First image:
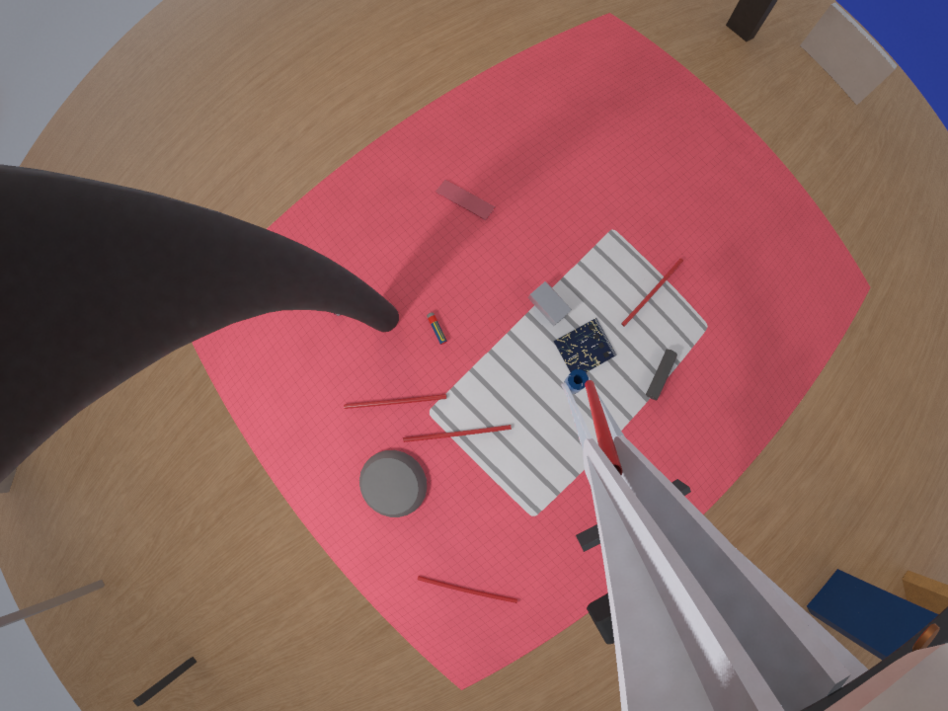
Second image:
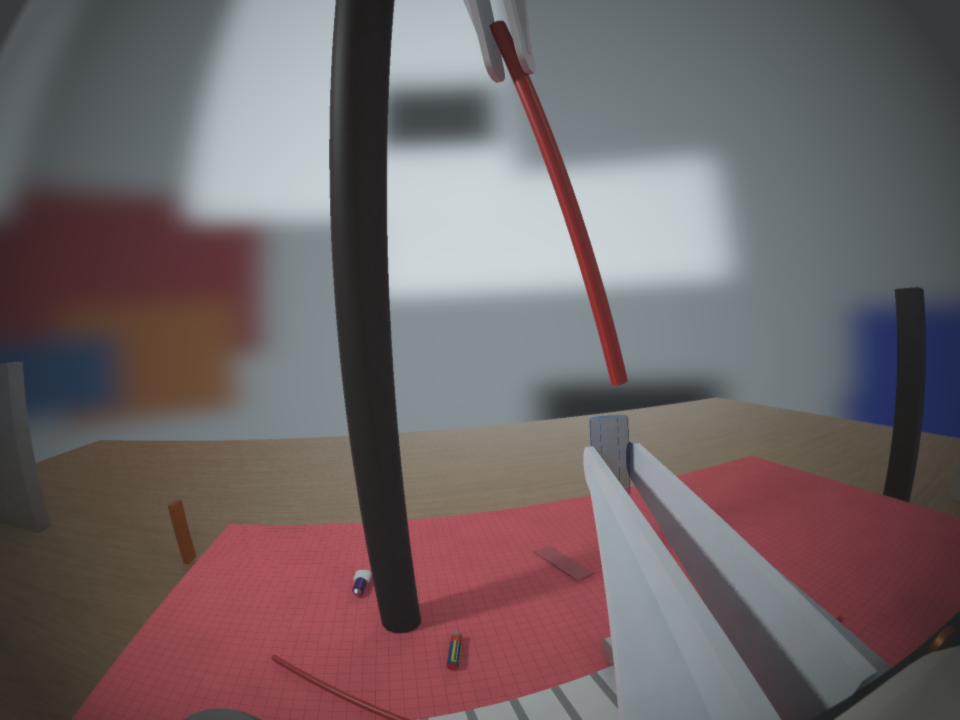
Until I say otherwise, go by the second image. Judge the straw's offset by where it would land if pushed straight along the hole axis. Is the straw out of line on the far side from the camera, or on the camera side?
On the camera side, 6.4 mm.
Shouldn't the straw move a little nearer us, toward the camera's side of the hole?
No
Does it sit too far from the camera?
No.
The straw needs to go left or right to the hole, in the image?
Left
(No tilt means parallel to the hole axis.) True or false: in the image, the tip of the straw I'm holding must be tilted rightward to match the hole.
False
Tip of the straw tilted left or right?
Right
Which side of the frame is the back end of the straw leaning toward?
Left
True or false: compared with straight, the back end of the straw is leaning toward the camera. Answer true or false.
true
